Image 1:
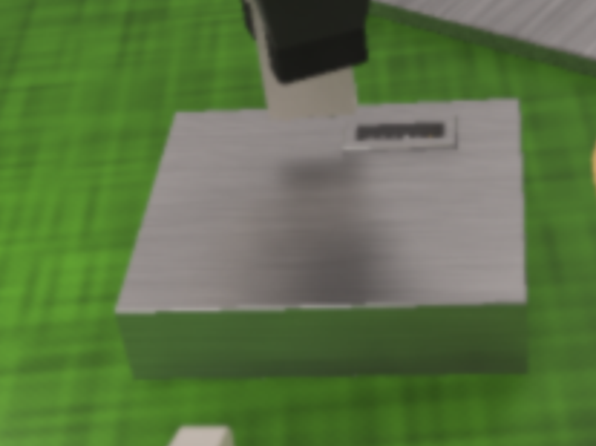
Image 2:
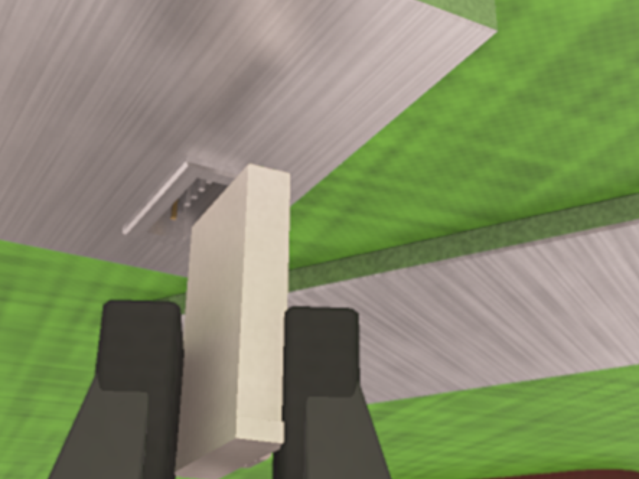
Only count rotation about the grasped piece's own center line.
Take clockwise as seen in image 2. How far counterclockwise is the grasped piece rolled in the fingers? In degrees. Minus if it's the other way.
-20.9
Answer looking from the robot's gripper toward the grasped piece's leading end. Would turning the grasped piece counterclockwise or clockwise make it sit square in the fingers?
Counterclockwise
